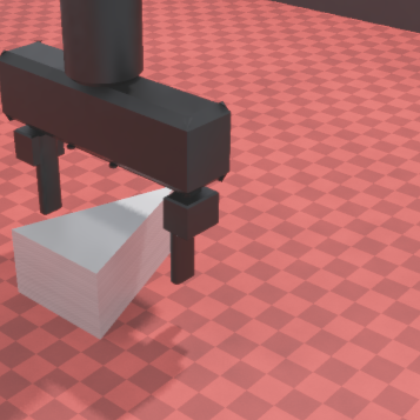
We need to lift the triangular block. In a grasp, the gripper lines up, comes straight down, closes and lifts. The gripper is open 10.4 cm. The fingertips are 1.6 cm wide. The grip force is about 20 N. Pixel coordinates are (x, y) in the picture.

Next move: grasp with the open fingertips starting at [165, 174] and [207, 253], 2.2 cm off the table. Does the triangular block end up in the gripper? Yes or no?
No
